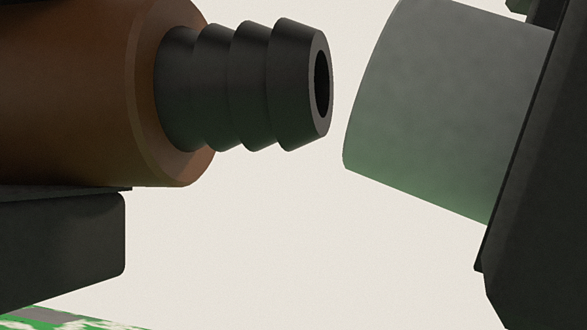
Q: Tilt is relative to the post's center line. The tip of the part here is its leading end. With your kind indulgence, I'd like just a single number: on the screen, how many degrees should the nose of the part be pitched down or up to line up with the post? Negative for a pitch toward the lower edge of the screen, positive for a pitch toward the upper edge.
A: -22°
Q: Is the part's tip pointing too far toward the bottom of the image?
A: No
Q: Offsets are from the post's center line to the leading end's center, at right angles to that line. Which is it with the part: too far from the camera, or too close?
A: Too close to the camera, 4.1 mm.
